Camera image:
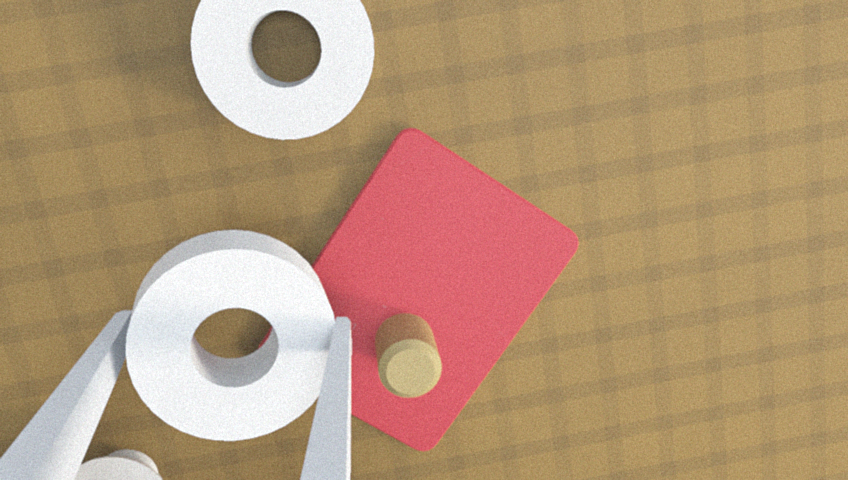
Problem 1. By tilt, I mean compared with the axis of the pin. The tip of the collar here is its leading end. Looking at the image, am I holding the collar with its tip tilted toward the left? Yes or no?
Yes
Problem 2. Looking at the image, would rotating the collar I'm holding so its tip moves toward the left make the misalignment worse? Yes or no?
Yes
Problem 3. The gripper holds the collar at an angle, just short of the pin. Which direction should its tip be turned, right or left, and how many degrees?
Right, 8.4 degrees
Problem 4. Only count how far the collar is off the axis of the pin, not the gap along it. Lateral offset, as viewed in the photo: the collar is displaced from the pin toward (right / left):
Left
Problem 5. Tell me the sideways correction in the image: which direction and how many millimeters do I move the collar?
Right, 43.7 mm
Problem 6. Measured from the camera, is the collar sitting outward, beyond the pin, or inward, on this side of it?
Inward
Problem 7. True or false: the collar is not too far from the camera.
True
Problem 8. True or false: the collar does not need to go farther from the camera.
False
